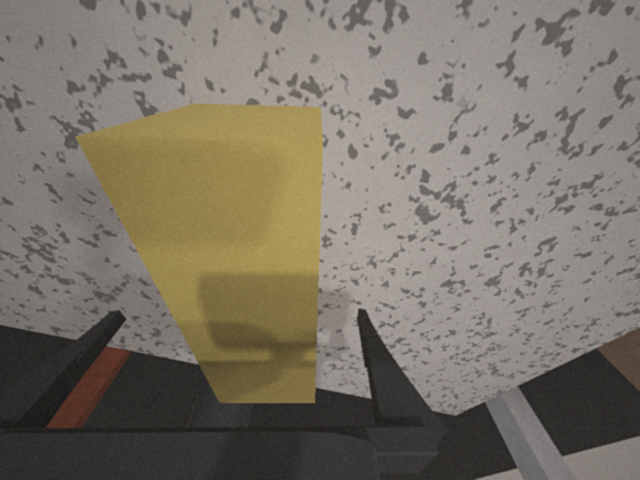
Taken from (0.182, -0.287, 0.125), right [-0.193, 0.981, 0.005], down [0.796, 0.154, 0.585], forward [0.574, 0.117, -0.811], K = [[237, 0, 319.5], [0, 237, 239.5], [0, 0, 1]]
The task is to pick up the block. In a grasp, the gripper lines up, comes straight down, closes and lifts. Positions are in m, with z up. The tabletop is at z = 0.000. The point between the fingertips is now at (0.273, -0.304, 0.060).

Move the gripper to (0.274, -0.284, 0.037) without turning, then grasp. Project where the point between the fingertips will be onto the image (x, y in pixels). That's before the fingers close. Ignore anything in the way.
(291, 281)

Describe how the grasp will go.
It's held firmly, and lifts cleanly.

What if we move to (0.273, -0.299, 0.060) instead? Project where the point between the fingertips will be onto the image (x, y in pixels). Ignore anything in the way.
(252, 315)

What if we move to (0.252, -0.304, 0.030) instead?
(257, 236)

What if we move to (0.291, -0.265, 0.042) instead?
(320, 314)

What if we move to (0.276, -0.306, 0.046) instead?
(244, 292)

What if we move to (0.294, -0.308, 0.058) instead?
(235, 334)

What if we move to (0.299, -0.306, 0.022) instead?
(254, 286)

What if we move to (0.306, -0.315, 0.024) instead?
(238, 295)
